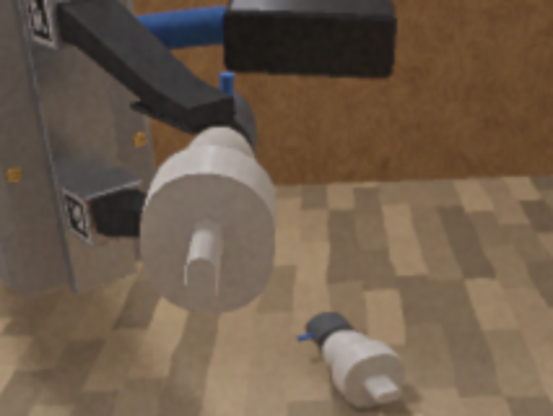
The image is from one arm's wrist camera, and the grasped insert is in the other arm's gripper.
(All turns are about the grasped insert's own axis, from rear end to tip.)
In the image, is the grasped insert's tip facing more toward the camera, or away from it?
toward
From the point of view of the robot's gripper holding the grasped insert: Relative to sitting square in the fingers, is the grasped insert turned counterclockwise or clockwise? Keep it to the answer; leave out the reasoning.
counterclockwise
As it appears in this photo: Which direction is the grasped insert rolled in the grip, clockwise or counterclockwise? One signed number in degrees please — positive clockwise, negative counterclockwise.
6
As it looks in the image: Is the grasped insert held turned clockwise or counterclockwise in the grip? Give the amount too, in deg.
6° clockwise
